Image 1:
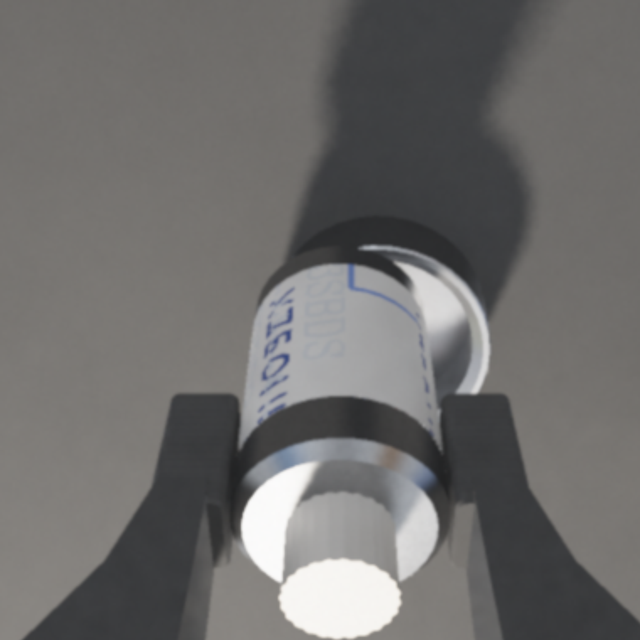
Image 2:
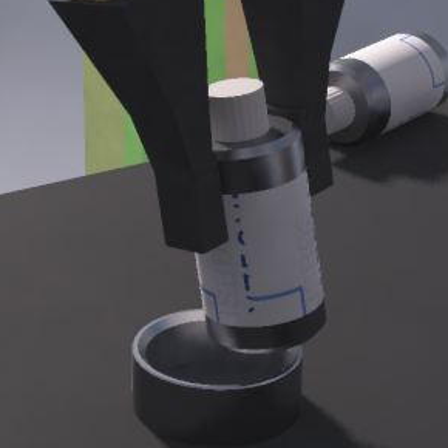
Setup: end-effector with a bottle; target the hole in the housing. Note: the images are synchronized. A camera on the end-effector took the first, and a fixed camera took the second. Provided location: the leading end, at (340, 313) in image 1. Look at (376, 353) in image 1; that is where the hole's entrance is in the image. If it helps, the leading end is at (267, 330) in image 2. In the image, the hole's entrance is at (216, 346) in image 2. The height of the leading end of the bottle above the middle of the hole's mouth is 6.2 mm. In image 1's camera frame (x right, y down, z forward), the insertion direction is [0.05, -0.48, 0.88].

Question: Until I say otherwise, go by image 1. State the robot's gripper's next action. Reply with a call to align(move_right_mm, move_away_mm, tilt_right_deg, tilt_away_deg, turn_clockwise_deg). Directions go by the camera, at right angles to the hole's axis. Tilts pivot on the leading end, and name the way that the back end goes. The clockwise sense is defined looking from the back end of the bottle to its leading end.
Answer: align(7.7, 11.0, -4, -8, 0)
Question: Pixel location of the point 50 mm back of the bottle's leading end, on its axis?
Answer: (340, 505)
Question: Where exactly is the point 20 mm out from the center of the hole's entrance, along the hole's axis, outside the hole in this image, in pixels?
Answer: (374, 405)
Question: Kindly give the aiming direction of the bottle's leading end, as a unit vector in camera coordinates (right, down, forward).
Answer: [0.00, -0.60, 0.80]
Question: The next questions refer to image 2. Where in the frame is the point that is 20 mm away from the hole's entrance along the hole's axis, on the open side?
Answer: (216, 277)
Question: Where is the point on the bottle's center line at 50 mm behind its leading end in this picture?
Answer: (241, 150)
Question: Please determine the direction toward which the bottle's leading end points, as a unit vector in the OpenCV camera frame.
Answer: [0.16, 0.96, 0.21]
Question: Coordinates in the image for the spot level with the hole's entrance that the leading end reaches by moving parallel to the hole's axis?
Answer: (267, 351)
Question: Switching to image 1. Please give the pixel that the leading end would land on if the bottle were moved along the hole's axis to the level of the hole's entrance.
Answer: (341, 299)
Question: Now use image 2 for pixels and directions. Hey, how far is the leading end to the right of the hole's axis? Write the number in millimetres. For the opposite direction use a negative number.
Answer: 13.2
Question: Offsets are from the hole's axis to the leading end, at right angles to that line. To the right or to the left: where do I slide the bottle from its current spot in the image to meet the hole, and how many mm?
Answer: To the left, 13.2 mm
